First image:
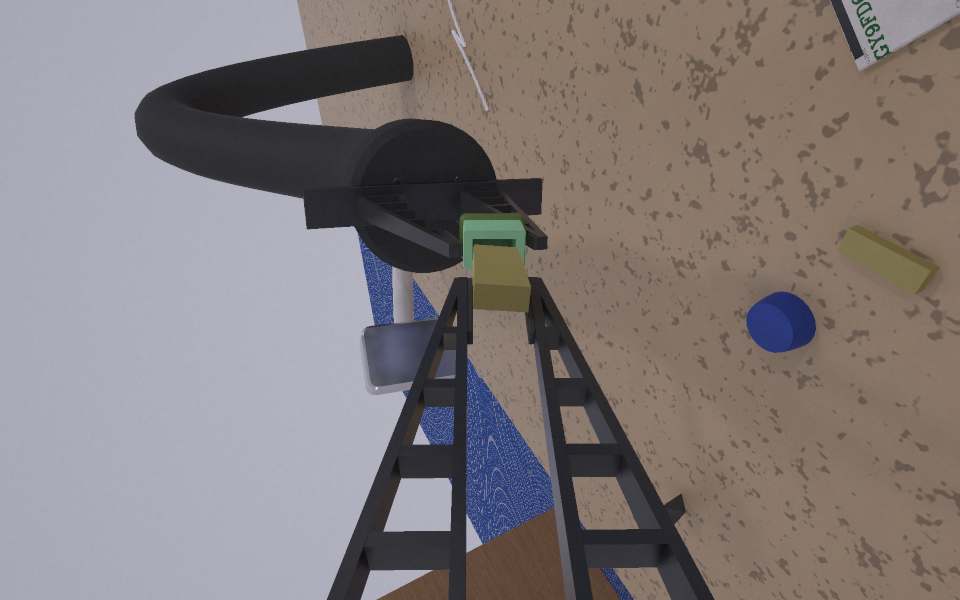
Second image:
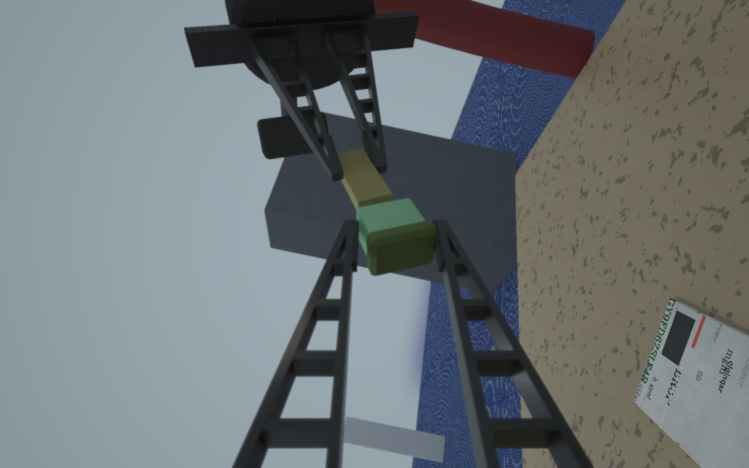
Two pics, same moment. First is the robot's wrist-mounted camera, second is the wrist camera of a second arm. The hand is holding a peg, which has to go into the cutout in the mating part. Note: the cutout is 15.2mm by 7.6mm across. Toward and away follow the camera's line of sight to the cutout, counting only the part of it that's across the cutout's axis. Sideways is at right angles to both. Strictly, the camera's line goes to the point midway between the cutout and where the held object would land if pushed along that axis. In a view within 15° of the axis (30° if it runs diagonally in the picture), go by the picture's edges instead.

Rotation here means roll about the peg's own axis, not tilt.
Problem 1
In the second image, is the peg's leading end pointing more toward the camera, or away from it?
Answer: Toward

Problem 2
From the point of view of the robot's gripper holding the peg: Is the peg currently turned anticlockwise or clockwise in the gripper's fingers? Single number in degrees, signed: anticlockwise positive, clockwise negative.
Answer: -4
